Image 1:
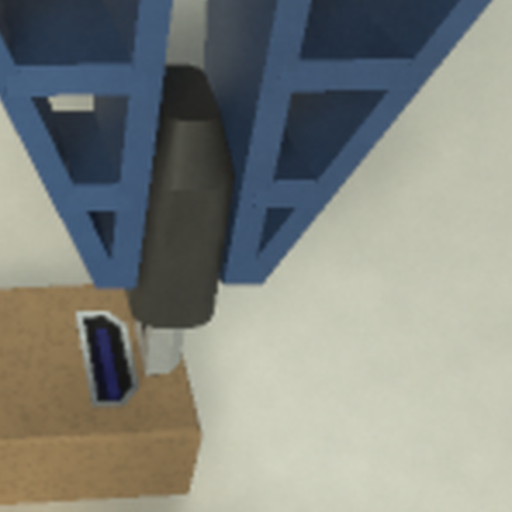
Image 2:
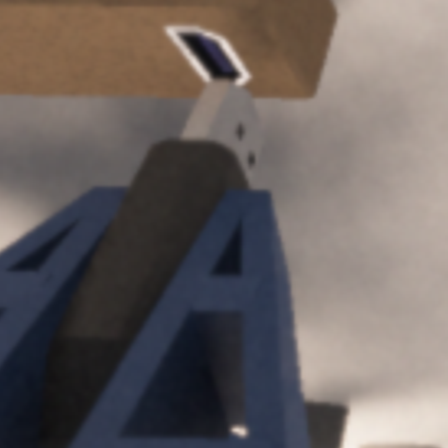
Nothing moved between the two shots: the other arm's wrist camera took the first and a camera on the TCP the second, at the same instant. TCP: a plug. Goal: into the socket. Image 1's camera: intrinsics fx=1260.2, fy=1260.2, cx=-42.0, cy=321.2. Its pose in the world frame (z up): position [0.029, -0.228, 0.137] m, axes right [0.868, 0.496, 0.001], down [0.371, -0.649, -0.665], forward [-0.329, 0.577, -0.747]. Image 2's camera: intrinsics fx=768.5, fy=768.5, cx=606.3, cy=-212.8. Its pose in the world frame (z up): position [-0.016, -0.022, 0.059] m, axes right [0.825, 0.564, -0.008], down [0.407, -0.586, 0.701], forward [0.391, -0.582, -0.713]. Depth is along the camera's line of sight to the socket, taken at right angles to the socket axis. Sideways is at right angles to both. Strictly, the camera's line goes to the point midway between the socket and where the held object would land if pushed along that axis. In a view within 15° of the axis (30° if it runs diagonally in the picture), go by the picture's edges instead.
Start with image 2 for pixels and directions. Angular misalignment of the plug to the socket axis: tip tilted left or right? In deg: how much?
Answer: 4° right

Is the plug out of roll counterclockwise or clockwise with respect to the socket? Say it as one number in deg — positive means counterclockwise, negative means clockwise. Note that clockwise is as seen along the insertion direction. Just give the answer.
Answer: -2

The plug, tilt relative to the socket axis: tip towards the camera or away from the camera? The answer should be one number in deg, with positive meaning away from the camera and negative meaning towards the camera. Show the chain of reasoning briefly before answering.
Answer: If it were straight, the plug would be seen about 70° from end-on
It's seen about 61° from end-on
Its rear end leans 70 - 61 = 9° towards the camera, so its tip points away from the camera
Final answer: 9

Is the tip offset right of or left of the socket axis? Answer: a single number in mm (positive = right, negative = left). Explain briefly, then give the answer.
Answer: Tip at (240, 112), socket at (212, 57)
Gap along the axis ≈ 6.0 mm
Pushed straight in, it lands at (256, 66)
Its miss has a component of 44.9 px right
Scale that way ≈ 8.21 px/mm
Offset = 44.9 / 8.21 = 5.5 mm
Final answer: 5.5
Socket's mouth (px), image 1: (108, 357)
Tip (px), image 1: (155, 338)
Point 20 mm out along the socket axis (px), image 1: (123, 246)
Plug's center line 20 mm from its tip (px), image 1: (171, 201)
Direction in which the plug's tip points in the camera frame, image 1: [0.01, 0.78, 0.62]
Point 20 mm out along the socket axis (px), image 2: (144, 231)
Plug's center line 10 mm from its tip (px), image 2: (206, 192)
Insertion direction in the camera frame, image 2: [0.01, -0.70, 0.71]
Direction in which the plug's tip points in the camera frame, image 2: [0.00, -0.57, 0.82]
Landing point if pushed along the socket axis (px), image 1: (149, 369)

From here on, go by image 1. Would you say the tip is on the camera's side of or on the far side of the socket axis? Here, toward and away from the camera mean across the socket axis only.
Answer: Camera's side

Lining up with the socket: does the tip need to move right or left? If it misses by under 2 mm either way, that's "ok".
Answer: Left

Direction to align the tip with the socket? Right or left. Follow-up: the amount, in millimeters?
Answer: 5.4 mm left
